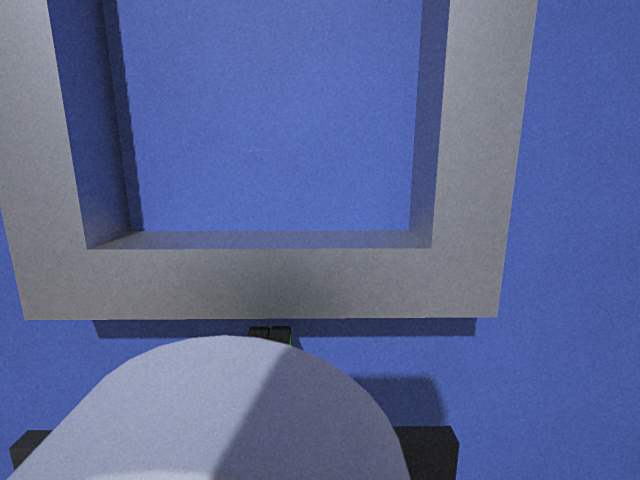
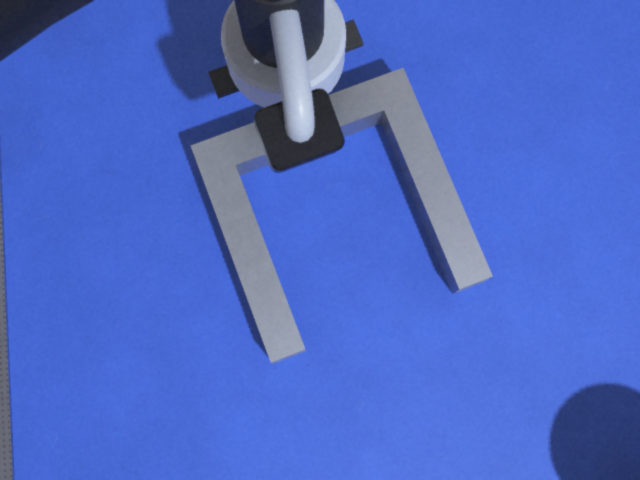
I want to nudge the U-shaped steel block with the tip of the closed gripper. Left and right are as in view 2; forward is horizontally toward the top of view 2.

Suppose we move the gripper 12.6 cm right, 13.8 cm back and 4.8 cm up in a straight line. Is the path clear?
No.
